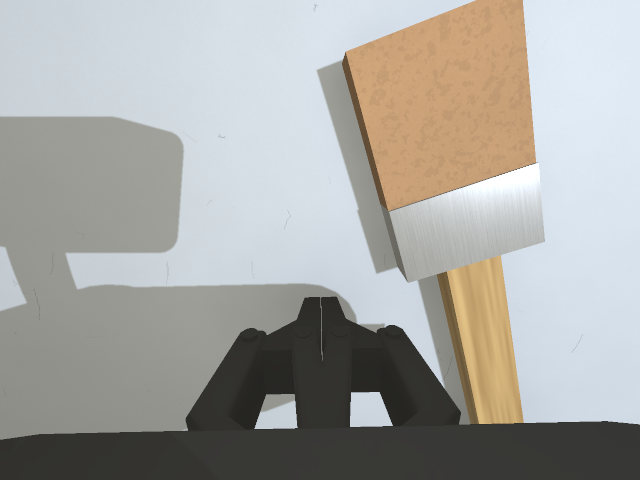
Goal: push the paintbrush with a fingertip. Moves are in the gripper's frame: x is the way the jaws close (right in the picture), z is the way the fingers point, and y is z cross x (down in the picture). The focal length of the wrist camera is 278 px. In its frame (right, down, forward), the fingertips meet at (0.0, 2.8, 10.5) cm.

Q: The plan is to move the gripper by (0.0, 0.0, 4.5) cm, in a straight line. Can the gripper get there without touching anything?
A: No
